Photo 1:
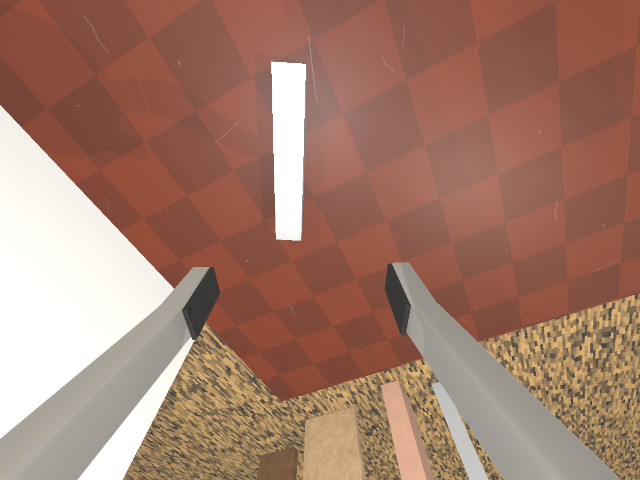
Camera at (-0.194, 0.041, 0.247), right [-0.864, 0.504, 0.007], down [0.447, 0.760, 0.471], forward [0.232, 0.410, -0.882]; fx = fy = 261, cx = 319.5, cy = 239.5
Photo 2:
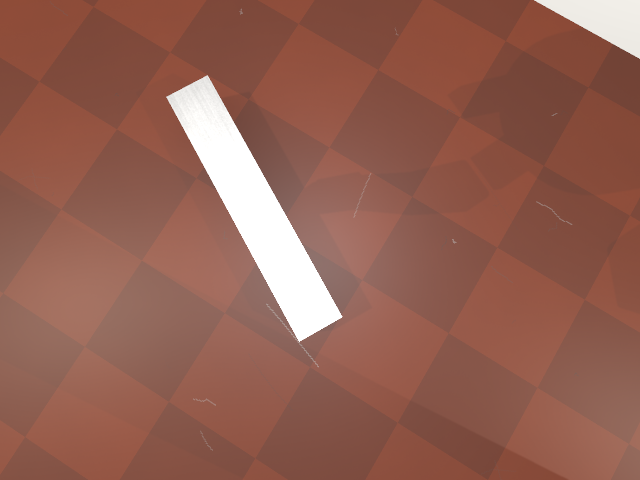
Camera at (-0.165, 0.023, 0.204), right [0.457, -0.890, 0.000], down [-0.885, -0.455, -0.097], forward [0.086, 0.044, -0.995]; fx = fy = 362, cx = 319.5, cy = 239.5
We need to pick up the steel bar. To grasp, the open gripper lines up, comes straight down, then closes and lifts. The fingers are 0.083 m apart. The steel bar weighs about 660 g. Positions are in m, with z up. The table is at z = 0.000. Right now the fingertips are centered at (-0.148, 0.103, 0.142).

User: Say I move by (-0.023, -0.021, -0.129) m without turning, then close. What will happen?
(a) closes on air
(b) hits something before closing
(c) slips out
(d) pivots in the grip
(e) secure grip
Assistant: e
